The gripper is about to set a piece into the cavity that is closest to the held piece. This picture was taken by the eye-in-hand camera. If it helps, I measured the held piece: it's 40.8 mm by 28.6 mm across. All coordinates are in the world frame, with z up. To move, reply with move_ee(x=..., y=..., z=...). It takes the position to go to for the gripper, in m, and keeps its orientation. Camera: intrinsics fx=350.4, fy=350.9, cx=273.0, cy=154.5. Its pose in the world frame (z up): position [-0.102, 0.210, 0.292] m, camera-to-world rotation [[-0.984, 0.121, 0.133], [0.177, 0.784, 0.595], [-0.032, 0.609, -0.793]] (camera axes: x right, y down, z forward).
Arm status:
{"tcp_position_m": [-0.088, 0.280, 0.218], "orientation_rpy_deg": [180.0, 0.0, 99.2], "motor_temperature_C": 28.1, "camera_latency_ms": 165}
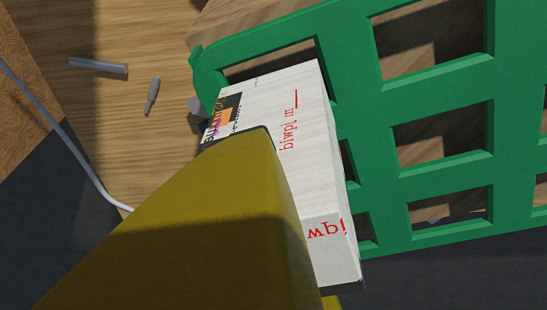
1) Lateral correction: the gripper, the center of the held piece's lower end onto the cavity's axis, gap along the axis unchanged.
move_ee(x=-0.087, y=0.278, z=0.218)
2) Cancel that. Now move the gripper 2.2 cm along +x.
move_ee(x=-0.066, y=0.280, z=0.218)
